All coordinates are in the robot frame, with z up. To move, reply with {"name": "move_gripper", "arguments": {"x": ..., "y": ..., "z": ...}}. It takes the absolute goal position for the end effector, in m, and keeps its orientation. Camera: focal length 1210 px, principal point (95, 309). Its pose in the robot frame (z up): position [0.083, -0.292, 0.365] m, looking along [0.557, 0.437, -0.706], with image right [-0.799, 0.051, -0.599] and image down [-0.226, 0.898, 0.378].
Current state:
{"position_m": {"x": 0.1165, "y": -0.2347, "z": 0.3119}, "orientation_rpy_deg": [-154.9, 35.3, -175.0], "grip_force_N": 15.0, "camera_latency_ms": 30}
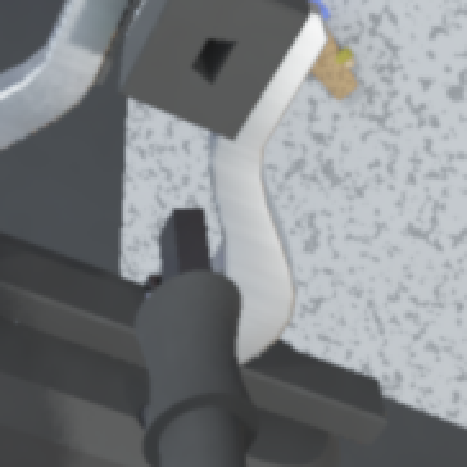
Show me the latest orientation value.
[-154.9, 35.3, -175.0]
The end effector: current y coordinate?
-0.2347
